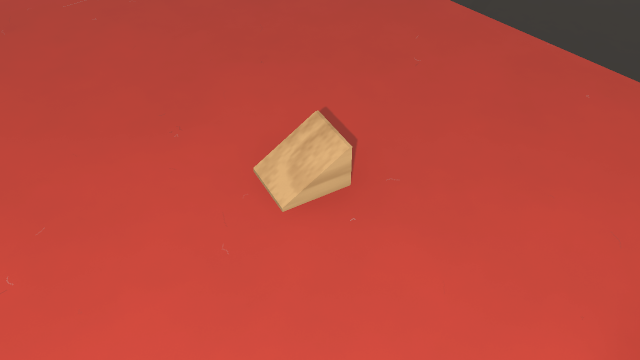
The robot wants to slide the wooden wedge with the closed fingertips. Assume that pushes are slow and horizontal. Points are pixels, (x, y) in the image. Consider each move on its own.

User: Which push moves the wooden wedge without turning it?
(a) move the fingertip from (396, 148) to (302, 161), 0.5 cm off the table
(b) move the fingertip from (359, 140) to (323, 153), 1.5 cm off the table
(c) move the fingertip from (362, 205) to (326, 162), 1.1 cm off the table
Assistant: (b)

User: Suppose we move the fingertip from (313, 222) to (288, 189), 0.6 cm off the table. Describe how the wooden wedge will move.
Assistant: It slides, and turns clockwise by about 25° (seen from above).
